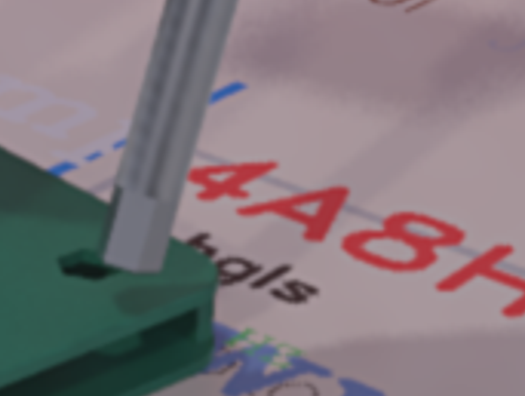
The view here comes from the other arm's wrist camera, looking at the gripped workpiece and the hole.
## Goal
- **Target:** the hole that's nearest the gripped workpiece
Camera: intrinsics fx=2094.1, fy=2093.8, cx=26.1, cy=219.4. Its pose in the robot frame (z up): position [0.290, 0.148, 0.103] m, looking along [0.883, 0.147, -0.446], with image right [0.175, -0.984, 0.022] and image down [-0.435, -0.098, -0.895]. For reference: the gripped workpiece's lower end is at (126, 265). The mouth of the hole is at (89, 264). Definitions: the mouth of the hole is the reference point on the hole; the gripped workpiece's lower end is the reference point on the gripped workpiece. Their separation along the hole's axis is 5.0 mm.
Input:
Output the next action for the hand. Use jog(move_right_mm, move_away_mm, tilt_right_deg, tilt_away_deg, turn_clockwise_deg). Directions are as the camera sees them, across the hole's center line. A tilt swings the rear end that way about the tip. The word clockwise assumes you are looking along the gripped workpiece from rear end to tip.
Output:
jog(-4.7, 9.2, -13, -12, 0)

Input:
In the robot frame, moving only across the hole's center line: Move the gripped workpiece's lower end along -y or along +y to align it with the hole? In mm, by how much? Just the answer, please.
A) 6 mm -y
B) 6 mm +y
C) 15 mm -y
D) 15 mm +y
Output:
B

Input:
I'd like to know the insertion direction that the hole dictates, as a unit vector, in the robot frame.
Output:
[0.00, 0.00, -1.00]

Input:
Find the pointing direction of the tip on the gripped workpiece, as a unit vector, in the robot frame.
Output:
[-0.23, 0.19, -0.95]

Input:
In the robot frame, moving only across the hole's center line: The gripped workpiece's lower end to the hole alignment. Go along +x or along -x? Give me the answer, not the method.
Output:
+x

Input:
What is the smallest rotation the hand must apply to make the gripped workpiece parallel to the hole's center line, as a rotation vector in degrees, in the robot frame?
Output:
[-11, -14, 0]

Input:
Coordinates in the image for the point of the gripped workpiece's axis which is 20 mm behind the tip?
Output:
(170, 112)

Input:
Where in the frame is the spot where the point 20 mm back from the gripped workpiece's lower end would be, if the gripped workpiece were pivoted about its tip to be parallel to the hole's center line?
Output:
(133, 117)

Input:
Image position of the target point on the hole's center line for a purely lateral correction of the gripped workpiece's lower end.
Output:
(91, 230)

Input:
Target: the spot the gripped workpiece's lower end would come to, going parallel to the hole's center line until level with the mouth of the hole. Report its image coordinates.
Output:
(124, 300)
